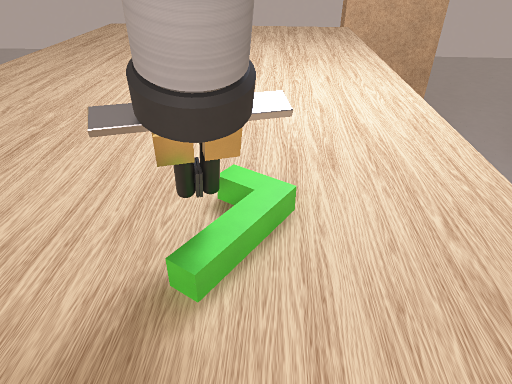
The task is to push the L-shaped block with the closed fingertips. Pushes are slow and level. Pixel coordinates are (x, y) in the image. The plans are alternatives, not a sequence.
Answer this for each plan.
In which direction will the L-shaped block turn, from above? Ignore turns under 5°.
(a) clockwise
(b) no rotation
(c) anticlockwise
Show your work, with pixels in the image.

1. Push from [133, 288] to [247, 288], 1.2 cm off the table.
Center of mass: [241, 218]
Looking along the push, its line passes 7.8 cm right of the center of mass.
Pushing on the right turns it counterclockwise.
Answer: c

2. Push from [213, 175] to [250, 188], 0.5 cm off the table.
Center of mass: [241, 218]
Looking along the push, its line passes 5.5 cm left of the center of mass.
Pushing on the left turns it clockwise.
Answer: a

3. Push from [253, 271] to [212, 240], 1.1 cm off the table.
Center of mass: [241, 218]
Looking along the push, its line passes 3.4 cm left of the center of mass.
Pushing on the left turns it clockwise.
Answer: a
